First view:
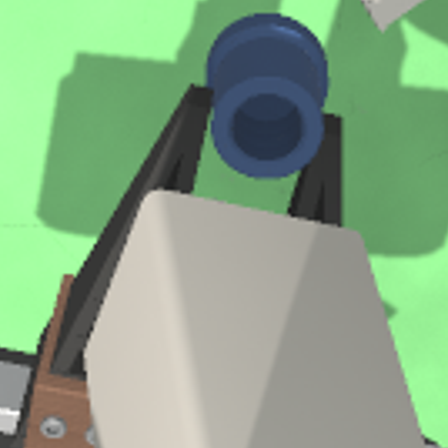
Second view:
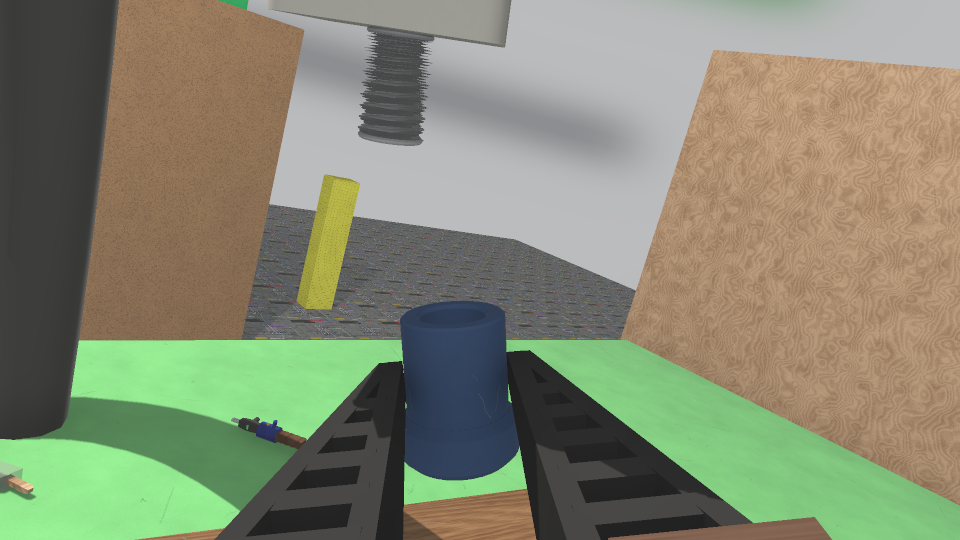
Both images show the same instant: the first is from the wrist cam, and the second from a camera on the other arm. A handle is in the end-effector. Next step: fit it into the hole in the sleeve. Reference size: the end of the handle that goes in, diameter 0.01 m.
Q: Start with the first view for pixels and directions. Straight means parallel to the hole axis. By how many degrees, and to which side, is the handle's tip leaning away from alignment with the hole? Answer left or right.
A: 9 degrees, left

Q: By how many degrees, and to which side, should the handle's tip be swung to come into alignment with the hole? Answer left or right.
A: 9 degrees, right

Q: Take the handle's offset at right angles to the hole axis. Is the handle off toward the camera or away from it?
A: away

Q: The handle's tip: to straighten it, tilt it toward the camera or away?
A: Away, by 9°.

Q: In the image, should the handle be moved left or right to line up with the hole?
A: Right

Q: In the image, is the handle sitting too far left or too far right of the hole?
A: Left

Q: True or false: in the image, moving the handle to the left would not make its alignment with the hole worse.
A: False
